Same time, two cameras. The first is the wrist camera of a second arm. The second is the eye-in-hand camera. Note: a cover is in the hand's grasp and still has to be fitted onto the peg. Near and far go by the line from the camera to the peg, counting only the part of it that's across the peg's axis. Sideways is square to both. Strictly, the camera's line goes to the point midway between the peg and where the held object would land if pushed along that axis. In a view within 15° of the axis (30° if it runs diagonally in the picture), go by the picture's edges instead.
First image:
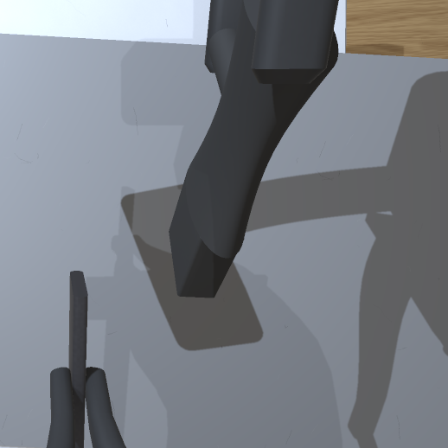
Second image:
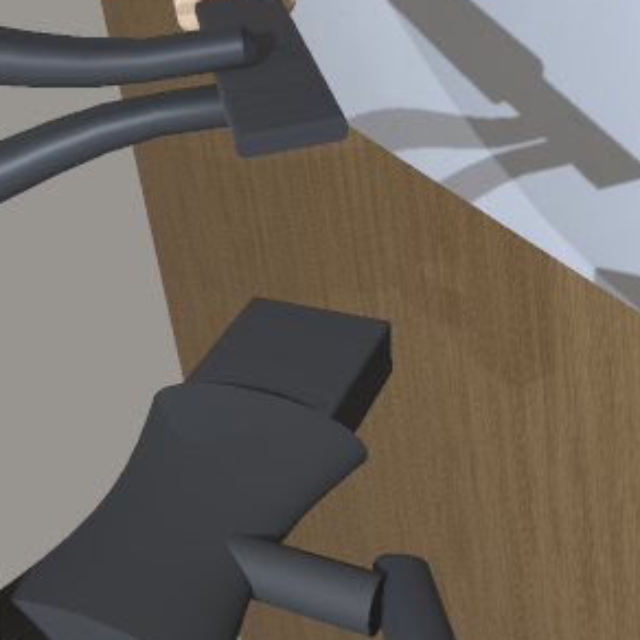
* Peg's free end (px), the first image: (78, 283)
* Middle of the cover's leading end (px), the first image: (190, 262)
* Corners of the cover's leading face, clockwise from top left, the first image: (168, 230), (202, 231), (215, 298), (177, 297)
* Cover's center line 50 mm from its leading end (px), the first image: (250, 109)
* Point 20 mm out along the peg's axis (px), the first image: (79, 213)
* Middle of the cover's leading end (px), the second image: (321, 333)
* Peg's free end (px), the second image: (291, 137)
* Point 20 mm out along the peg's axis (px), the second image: (316, 195)
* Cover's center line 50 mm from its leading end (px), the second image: (167, 551)
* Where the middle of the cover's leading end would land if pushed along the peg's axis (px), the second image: (314, 314)
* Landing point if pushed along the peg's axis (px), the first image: (188, 282)
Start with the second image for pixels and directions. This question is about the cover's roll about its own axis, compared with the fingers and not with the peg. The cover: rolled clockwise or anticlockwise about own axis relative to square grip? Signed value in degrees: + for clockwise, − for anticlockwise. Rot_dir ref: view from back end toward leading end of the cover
-8.1
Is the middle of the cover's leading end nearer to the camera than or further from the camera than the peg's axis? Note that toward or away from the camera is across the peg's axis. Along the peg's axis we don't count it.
Further
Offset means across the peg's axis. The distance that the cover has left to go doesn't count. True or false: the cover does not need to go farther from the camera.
True
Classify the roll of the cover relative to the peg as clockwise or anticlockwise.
Clockwise
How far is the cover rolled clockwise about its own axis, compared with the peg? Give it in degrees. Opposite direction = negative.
4.2
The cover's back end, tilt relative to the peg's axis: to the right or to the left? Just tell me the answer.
Left
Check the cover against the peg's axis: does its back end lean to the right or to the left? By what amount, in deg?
Left, 30.7°
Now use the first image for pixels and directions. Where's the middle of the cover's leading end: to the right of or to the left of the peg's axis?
Right
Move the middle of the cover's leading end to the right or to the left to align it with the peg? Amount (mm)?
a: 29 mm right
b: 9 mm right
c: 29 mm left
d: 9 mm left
c
